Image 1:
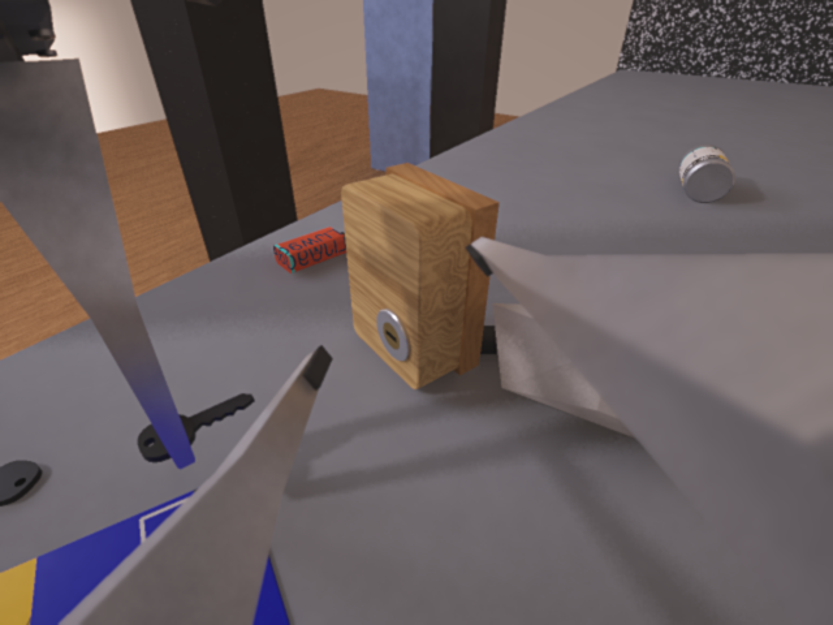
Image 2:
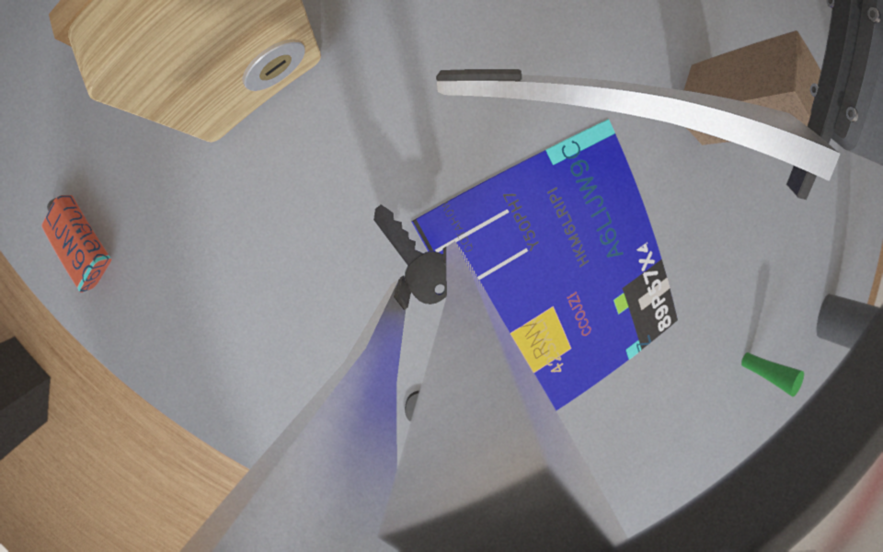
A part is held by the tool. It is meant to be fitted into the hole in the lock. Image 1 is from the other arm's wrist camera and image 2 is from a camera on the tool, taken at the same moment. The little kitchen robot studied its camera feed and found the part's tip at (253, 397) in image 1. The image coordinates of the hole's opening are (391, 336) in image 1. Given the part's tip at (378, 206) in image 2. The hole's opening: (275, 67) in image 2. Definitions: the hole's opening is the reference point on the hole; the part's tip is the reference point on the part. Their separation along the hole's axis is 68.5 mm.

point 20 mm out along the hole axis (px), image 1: (355, 352)
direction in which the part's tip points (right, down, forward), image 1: [0.79, -0.36, 0.49]
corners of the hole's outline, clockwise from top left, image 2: (264, 73), (284, 59), (286, 62), (266, 76)
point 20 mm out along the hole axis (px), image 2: (302, 104)
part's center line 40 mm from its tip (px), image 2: (442, 292)
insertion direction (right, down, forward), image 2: [-0.57, -0.79, -0.24]
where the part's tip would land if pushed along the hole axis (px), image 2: (276, 65)
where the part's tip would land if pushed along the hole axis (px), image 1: (392, 335)

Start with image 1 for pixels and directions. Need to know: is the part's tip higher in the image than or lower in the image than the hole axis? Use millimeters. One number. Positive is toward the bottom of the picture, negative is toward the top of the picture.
-0.2

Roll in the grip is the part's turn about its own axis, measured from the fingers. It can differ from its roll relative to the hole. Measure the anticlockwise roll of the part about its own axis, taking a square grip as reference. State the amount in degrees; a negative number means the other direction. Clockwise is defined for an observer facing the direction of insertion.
-10

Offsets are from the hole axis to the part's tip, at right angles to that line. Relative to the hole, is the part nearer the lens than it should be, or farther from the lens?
Nearer

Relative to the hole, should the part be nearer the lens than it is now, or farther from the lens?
Farther

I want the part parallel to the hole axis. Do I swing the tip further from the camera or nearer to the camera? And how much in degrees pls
0°

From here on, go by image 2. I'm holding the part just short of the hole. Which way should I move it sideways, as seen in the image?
Left.

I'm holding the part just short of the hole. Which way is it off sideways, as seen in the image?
Right.
